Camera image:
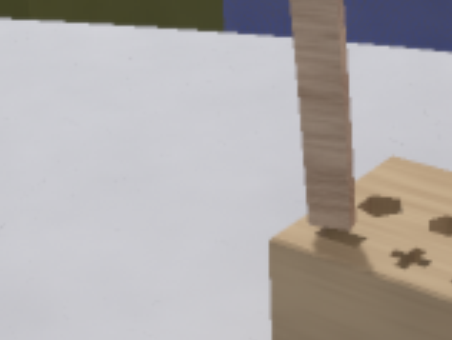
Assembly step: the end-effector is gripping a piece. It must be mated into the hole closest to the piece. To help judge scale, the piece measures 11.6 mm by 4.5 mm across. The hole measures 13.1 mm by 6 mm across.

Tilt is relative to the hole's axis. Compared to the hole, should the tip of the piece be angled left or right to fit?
Left.

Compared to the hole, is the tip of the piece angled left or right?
Right.

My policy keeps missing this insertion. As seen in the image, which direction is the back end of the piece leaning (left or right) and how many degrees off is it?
Left, 3 degrees

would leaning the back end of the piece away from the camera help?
yes

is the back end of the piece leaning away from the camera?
no

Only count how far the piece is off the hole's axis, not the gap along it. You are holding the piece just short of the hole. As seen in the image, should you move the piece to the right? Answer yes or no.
Yes
